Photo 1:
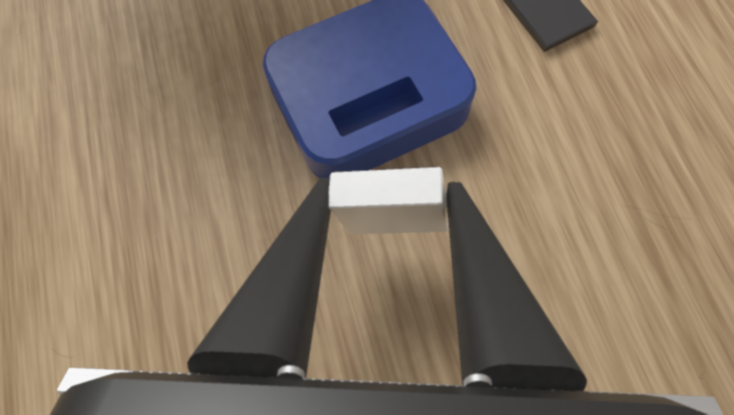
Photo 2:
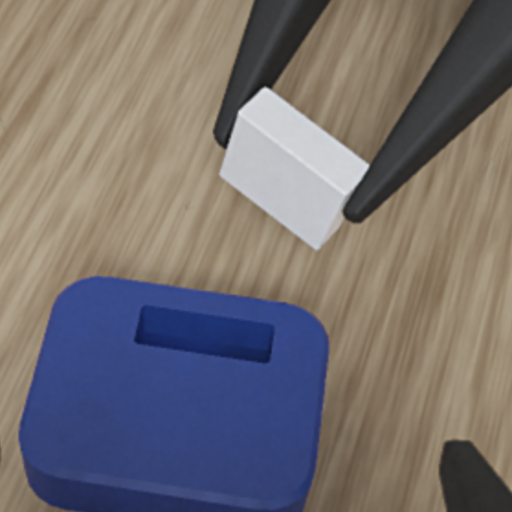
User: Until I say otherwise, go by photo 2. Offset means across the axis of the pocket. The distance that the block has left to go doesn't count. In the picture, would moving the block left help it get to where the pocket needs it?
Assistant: Yes
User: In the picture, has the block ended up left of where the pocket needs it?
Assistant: No
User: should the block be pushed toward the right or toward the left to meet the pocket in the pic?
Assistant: toward the left
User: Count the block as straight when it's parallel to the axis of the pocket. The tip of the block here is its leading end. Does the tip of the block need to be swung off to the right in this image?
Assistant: Yes.
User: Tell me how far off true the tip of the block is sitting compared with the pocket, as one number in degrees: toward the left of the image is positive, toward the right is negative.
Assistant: 8°
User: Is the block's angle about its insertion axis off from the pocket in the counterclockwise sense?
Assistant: No.
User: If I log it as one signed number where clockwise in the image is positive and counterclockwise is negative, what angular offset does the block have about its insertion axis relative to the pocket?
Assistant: 28°
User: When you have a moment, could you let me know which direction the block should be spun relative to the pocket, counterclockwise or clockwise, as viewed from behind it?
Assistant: Counterclockwise
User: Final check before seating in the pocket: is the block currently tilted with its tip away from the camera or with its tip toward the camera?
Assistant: It is tilted with its tip 7° away from the camera.
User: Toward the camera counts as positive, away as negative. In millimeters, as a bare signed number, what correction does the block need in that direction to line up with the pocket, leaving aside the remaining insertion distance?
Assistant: 42.3
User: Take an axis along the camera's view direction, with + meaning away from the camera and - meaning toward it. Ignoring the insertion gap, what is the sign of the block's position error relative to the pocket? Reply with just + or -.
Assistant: +
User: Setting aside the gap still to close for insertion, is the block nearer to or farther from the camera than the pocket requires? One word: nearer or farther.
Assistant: farther
